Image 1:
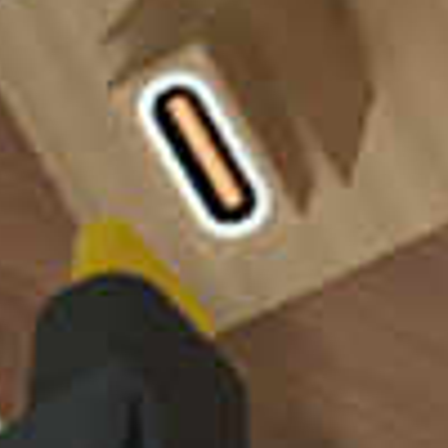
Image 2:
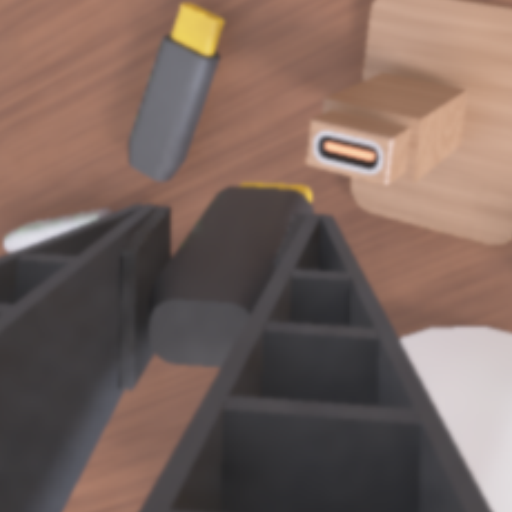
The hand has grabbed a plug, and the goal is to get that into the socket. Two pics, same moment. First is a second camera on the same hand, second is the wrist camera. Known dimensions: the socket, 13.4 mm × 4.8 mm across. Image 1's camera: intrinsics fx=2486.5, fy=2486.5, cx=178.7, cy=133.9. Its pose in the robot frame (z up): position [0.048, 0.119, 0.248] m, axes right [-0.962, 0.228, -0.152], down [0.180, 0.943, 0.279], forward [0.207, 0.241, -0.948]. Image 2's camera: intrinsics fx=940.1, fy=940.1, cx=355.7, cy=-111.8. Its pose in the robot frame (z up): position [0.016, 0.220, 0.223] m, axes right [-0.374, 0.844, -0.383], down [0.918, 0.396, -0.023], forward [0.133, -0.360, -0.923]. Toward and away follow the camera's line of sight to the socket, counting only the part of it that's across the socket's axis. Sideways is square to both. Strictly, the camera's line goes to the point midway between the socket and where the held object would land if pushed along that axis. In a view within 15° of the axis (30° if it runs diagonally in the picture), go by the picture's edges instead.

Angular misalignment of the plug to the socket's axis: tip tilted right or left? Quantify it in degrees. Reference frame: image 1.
14° left
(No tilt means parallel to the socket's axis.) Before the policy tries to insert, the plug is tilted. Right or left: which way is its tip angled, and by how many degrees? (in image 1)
Left, 14 degrees
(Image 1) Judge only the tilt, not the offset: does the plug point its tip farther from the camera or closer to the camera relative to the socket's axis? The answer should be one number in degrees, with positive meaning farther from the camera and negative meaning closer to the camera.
-11
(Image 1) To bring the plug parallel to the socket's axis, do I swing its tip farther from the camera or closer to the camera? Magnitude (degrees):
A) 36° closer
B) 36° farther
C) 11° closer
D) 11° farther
D
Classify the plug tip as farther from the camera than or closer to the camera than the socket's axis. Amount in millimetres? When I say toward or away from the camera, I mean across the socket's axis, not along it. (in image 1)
0 mm
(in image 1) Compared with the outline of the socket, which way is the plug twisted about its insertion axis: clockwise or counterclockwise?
It's twisted counterclockwise.
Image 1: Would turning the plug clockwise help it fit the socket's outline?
Yes.
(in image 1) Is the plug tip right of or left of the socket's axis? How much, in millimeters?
0 mm
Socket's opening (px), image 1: (204, 155)
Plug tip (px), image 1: (144, 280)
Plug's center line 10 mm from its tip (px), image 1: (141, 363)
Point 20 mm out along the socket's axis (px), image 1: (166, 230)
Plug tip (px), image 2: (274, 195)
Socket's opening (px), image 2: (347, 152)
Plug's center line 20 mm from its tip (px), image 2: (249, 243)
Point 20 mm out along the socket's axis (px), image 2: (304, 178)
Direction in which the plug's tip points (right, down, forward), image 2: [0.10, -0.02, 1.00]
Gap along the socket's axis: 32 mm
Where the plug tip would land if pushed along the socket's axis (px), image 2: (348, 151)
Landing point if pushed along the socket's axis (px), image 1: (206, 154)
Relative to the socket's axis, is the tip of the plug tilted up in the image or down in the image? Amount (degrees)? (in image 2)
12° up
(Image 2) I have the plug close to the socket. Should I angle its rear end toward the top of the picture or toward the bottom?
Top
